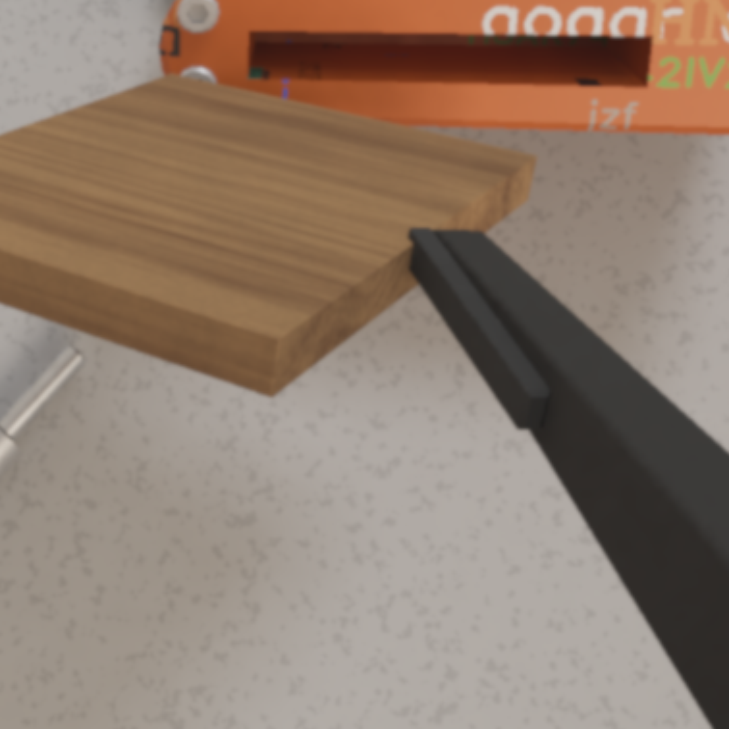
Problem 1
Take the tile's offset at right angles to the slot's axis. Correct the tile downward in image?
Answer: No

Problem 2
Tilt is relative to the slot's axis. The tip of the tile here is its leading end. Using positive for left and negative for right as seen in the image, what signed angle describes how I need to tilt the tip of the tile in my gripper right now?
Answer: 23°

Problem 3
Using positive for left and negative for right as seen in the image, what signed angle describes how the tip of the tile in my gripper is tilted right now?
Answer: -23°

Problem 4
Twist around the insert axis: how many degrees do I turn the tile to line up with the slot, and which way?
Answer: 6°, counterclockwise

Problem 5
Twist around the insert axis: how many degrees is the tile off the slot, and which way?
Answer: 6°, clockwise

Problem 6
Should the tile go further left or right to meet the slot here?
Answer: right

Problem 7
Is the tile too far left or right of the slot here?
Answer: left
